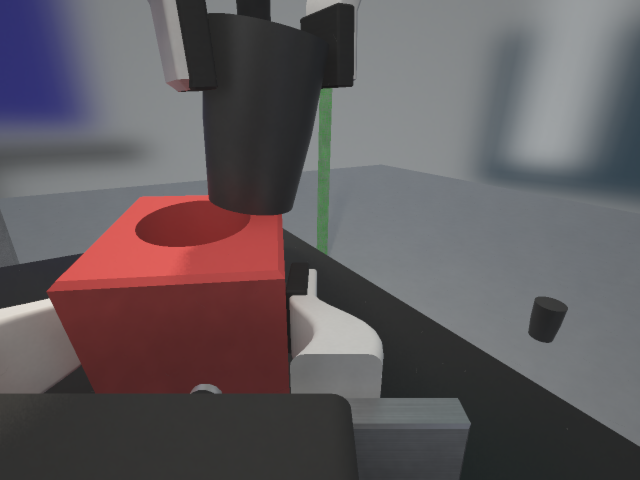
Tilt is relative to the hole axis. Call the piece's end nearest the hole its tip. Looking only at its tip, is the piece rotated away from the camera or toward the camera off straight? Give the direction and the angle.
Toward the camera, 3°
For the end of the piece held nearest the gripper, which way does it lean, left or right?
right
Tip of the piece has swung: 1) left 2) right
1
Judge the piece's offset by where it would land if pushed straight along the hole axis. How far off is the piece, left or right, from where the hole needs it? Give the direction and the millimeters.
17 mm right
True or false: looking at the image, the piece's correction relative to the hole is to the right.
False
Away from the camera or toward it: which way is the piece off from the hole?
away
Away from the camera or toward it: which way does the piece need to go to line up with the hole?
toward
